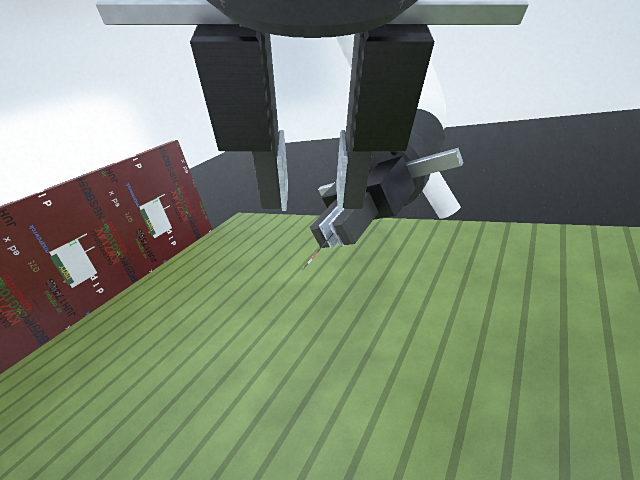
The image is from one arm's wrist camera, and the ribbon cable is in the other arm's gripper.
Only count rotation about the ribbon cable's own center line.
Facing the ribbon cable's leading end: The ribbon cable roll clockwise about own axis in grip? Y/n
no

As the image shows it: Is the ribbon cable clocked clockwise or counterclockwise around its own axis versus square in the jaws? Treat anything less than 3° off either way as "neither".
counterclockwise

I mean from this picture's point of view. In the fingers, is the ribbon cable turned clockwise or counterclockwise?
counterclockwise

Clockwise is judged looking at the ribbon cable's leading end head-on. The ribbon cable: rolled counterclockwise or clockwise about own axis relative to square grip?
counterclockwise
